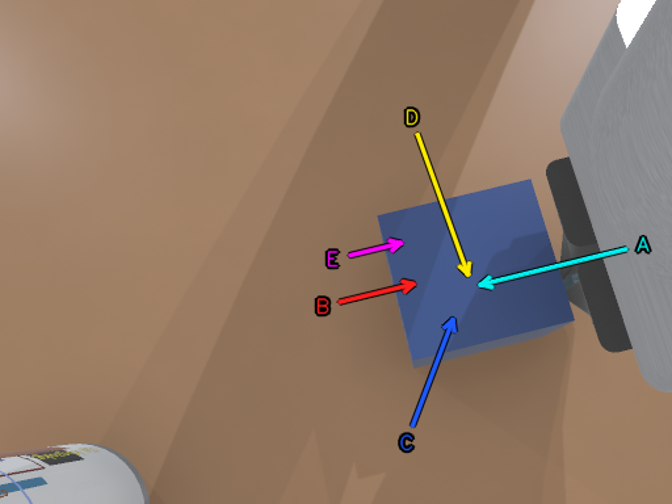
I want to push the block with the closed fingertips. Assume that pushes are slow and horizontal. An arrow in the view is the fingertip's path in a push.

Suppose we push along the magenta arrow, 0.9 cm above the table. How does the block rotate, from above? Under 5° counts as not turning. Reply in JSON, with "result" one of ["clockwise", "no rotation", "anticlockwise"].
{"result": "clockwise"}
